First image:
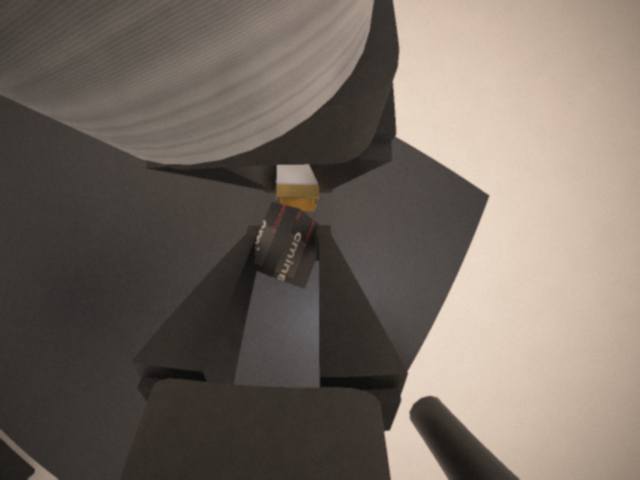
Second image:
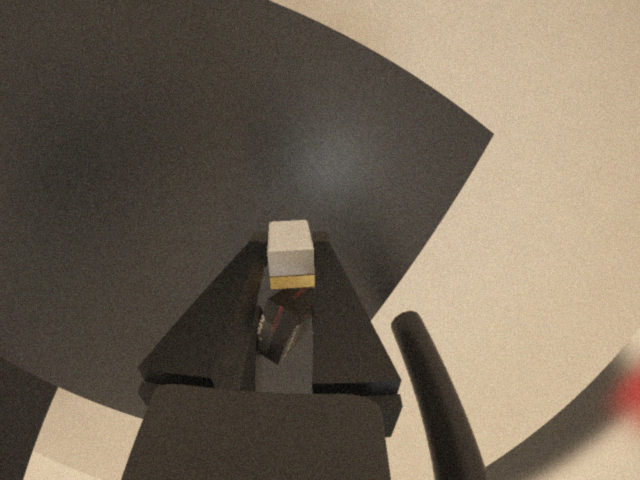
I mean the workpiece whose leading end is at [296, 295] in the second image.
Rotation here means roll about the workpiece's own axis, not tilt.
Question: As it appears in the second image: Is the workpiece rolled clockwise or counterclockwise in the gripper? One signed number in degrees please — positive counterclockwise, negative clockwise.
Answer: -26
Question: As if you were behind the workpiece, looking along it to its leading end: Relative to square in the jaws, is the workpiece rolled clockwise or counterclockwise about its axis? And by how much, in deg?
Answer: counterclockwise, 26 degrees
